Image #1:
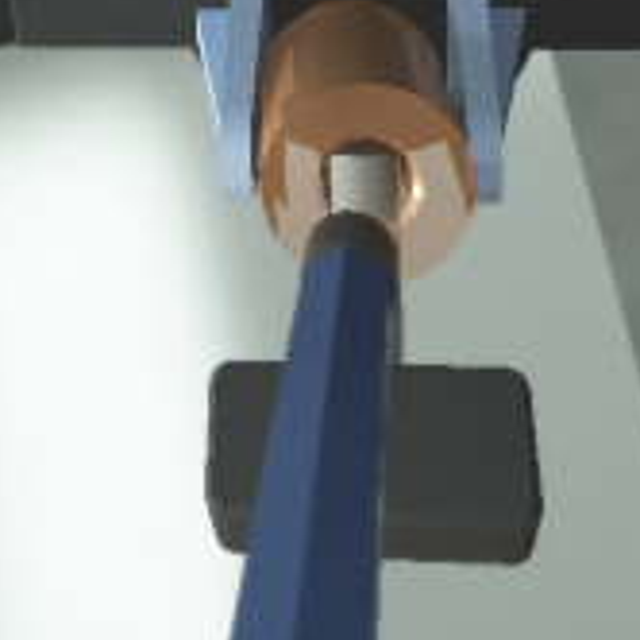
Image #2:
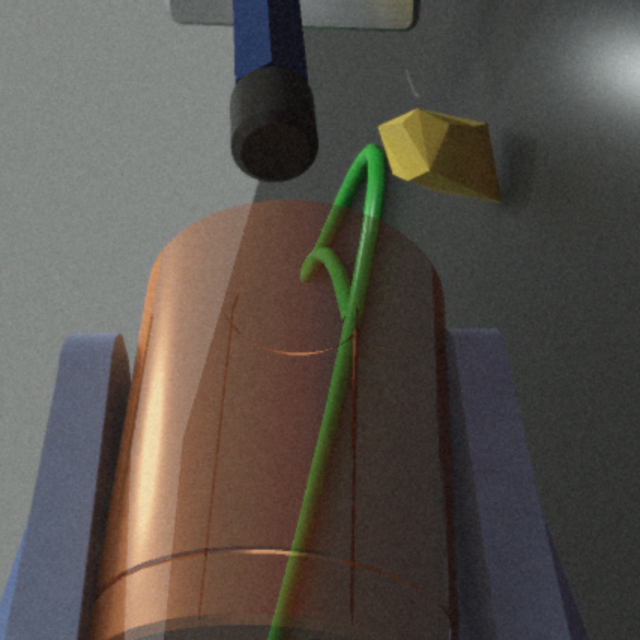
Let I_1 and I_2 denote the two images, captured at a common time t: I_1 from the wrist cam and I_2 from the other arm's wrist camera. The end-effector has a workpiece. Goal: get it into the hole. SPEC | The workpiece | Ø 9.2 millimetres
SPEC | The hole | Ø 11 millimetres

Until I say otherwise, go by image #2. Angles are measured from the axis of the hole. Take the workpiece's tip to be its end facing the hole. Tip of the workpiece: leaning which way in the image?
Right

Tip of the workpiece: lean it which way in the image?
Left

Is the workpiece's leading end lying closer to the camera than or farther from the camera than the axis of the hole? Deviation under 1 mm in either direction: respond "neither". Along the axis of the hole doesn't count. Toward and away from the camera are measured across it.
farther

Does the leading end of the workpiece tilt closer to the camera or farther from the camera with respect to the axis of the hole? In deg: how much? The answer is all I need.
6 degrees closer

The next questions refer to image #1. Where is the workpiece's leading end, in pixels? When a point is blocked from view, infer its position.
[351, 251]

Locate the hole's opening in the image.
[367, 187]

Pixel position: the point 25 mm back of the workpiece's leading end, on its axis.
[338, 365]

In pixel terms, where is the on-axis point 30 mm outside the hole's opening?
[389, 319]

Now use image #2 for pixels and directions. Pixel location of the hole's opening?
[295, 307]

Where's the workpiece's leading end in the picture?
[275, 152]

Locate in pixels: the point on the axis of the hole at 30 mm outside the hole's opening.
[309, 86]

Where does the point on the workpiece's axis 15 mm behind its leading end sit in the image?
[270, 73]

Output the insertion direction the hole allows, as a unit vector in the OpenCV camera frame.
[-0.05, 0.79, -0.61]

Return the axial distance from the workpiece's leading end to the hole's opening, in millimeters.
24

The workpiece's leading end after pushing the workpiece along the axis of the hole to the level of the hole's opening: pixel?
[258, 336]

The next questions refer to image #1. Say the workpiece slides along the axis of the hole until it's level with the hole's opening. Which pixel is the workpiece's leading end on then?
[339, 153]

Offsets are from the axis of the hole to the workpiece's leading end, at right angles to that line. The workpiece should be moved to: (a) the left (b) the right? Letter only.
b
